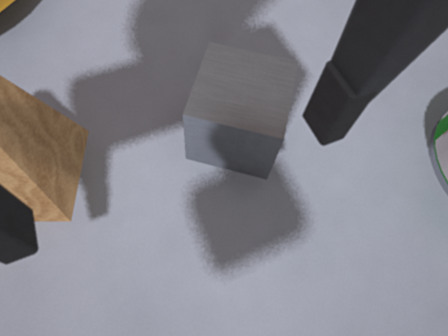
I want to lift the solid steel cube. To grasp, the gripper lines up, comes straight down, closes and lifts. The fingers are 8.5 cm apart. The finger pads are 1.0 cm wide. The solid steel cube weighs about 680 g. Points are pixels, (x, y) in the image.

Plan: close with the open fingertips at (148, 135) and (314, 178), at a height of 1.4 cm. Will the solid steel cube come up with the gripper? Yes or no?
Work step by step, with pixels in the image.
Way in: clear.
The fingers overlap it by 3.0 cm from their tips.
Width at the pads: 4.4 cm
Once gripped, the pads press on it head-on.
Weight: about 680 g
Center of mass: (238, 112), 2.1 cm horizontally from the middle of where it's gripped
The pads can hold that.
Answer: Yes
